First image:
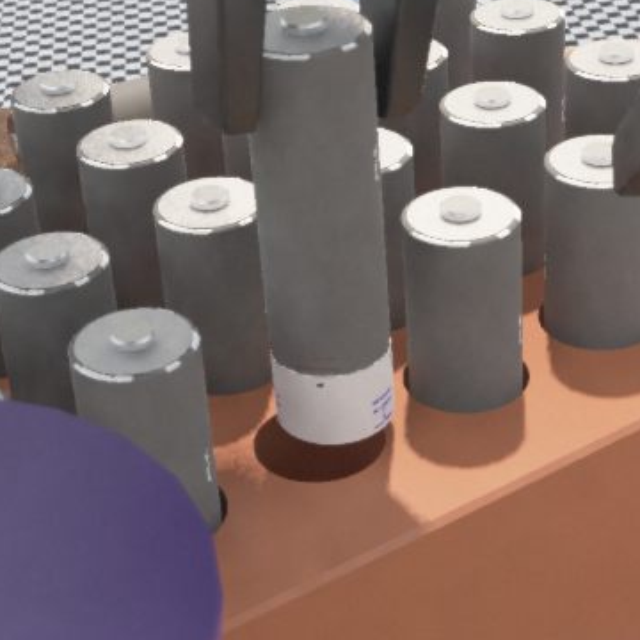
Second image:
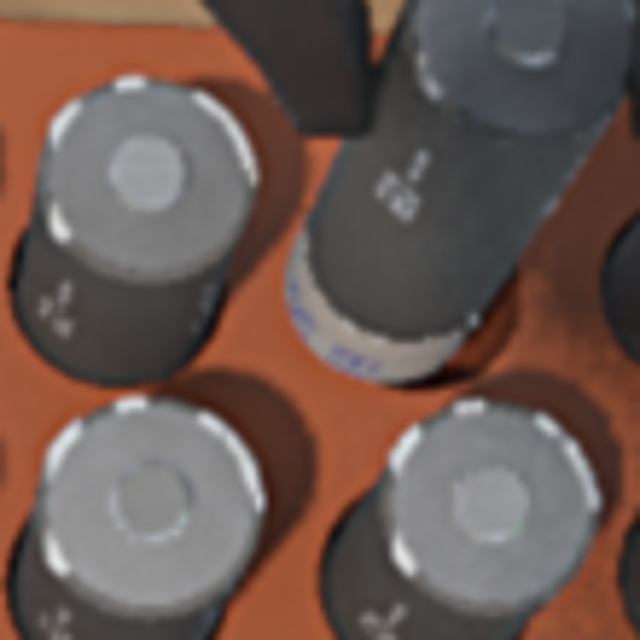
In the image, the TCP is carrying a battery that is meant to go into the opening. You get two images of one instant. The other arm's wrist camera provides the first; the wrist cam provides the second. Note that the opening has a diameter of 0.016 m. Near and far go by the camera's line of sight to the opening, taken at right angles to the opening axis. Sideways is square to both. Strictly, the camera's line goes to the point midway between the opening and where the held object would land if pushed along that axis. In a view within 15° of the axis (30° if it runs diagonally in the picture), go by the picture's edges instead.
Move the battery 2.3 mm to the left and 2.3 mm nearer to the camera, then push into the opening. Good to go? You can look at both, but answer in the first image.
Yes. It's already straight, so go ahead.
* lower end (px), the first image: x=335, y=410
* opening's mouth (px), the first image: x=319, y=440
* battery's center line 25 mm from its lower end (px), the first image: x=321, y=231
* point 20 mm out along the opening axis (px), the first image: x=307, y=299
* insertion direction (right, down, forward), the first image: [0.07, 0.88, 0.47]
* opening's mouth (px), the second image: x=416, y=288
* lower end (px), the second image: x=380, y=288
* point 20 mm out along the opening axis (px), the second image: x=467, y=201
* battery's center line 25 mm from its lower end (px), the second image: x=444, y=174
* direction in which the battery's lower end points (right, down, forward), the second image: [-0.22, 0.34, 0.91]
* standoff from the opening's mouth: 2.6 mm
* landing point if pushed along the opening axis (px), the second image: x=375, y=299
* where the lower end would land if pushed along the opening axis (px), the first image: x=337, y=427
